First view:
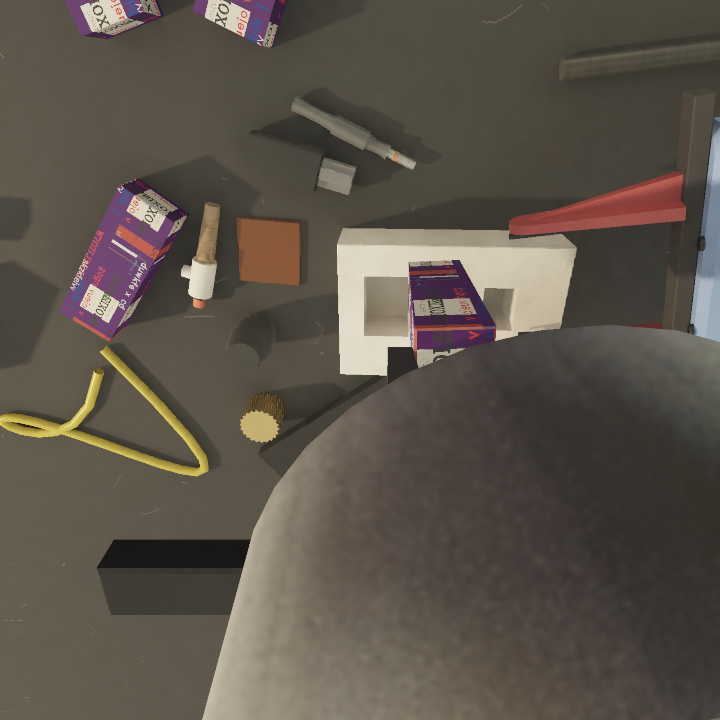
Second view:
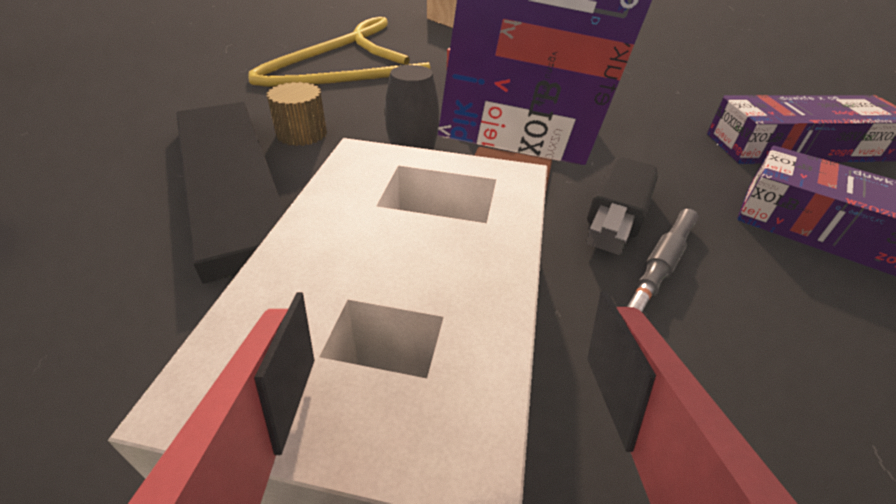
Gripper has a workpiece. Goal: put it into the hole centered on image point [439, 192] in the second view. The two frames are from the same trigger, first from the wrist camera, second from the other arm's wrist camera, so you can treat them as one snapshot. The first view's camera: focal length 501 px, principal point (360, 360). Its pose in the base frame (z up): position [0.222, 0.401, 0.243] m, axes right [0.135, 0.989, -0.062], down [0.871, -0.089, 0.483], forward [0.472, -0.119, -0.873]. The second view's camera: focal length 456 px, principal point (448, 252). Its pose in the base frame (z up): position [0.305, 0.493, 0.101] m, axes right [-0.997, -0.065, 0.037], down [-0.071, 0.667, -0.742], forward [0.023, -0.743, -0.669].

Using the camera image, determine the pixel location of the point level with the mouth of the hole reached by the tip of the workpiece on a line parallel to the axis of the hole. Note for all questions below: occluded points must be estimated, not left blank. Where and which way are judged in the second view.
(496, 244)
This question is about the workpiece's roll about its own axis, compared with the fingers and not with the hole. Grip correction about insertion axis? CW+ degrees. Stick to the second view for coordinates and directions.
+3°
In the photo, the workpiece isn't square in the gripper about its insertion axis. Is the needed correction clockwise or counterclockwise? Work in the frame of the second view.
Clockwise
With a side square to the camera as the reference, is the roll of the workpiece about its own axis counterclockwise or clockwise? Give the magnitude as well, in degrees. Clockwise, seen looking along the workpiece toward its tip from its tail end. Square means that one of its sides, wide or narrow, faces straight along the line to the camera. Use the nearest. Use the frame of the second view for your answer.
Counterclockwise, 5°
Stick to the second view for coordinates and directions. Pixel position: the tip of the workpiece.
(512, 128)
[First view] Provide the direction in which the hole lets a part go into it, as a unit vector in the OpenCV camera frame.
[0.06, -0.48, 0.87]
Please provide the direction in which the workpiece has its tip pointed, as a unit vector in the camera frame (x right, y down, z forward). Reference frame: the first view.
[0.07, -0.39, 0.92]
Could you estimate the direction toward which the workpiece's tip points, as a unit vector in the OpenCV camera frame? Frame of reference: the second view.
[-0.14, 0.73, 0.67]
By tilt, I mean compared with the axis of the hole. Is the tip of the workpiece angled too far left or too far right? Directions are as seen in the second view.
Too far left
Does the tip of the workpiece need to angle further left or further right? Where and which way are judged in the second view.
Further right
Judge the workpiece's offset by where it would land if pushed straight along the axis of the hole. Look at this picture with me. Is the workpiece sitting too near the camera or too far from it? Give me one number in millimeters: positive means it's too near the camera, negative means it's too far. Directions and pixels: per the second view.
+20.3 mm
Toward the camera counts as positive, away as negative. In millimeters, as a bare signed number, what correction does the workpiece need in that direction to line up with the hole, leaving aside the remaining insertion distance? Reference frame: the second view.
-20.3
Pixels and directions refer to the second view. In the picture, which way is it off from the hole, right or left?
right
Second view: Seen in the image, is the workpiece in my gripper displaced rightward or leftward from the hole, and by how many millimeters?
Rightward, 15.8 mm
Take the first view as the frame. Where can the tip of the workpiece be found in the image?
(433, 296)
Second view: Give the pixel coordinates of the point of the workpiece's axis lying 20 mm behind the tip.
(540, 20)
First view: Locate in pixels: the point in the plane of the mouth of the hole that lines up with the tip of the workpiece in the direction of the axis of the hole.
(429, 270)
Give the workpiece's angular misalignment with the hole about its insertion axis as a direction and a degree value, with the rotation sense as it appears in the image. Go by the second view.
anticlockwise 3 deg
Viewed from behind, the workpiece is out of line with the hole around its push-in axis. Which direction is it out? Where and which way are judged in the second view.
Counterclockwise
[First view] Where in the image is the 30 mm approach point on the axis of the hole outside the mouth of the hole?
(385, 336)
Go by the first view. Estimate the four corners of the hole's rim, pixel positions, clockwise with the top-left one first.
(363, 276), (411, 277), (408, 336), (363, 335)
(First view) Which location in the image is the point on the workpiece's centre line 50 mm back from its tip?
(444, 341)
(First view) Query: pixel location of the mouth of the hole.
(386, 307)
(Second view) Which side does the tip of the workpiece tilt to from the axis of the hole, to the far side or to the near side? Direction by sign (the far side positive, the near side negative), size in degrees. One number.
0
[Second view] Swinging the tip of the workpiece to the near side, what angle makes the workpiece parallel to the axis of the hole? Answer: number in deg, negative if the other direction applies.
0
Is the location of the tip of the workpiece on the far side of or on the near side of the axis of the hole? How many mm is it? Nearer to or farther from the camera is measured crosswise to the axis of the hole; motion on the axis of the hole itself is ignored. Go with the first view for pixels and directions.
Near side, 16.3 mm
